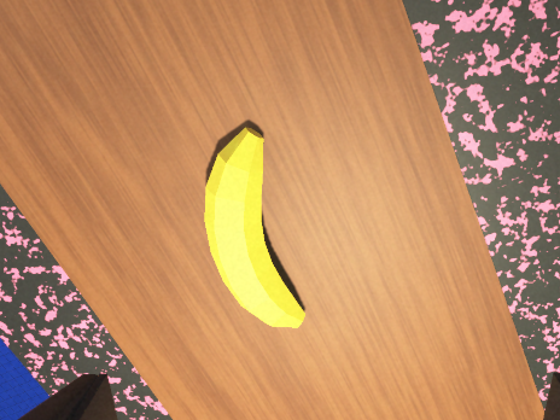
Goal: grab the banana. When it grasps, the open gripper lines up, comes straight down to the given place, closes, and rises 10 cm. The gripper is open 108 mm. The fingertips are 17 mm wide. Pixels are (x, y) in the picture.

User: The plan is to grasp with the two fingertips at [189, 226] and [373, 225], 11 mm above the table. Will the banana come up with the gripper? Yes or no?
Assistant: Yes
